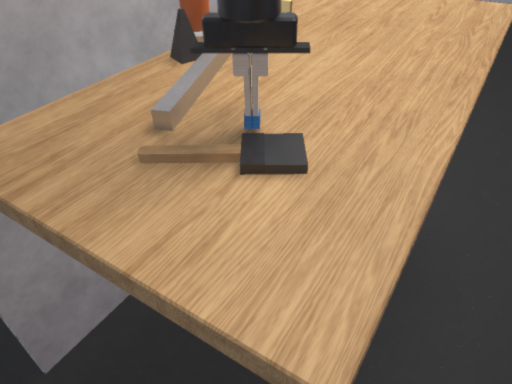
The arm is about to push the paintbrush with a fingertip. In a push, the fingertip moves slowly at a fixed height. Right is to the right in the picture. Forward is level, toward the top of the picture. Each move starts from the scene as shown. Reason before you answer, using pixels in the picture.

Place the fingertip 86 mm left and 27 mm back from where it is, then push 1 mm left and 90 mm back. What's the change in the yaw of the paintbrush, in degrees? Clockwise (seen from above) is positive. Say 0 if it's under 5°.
Center of mass: (244, 153)
Path: (179, 137) to (165, 184)
Looking along the push, its line passes 77 mm right of the center of mass.
Pushing on the right turns it counterclockwise.
Answer: -37

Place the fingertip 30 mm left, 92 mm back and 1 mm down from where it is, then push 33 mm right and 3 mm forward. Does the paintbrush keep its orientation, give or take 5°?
Center of mass: (244, 153)
Path: (222, 170) to (254, 168)
Looking along the push, its line passes 29 mm right of the center of mass.
Pushing on the right turns it counterclockwise.
Answer: No

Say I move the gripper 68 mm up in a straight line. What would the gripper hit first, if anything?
Path of the gripper's tip: (252, 124) to (251, 71)
Height above the table: 7 mm to 75 mm
Nothing is in the way.
Answer: Nothing

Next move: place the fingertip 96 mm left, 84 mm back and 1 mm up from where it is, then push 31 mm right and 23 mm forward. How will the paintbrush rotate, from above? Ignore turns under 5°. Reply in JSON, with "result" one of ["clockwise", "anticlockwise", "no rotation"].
Center of mass: (244, 153)
Path: (162, 164) to (194, 152)
Looking along the push, its line passes 34 mm left of the center of mass.
Pushing on the left turns it clockwise.
Answer: {"result": "clockwise"}

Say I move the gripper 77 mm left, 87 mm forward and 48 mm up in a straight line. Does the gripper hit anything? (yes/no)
Path of the gripper's tip: (252, 124) to (194, 61)
Height above the table: 7 mm to 54 mm
Nothing is in the way.
Answer: no
